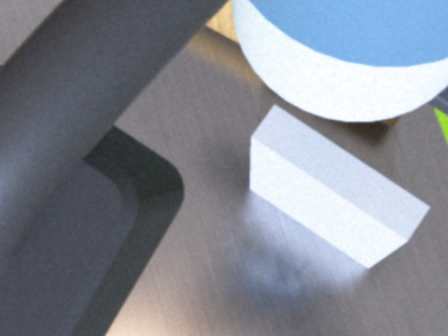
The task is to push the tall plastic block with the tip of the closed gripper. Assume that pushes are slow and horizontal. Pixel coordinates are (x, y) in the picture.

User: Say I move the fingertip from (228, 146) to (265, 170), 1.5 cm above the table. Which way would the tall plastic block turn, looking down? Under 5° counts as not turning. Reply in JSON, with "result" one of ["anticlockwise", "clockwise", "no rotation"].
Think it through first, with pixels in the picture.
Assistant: In the picture, it goes mostly right.
The center of mass is at (327, 196). Projected to the push's height, it's at (321, 208).
The push's line passes through the center of mass.
Pushing right, through the center of mass, slides it with almost no turn.
Answer: {"result": "no rotation"}
